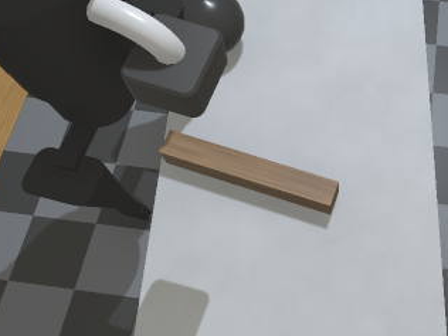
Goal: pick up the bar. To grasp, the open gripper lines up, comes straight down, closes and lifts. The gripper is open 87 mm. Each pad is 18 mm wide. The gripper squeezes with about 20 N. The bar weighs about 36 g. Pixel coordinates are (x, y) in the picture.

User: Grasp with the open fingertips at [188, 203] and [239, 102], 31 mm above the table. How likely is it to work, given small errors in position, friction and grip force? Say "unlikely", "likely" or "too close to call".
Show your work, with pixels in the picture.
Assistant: Way in: clear.
Between the pads: nothing. They close 9 mm short of it.
Answer: unlikely
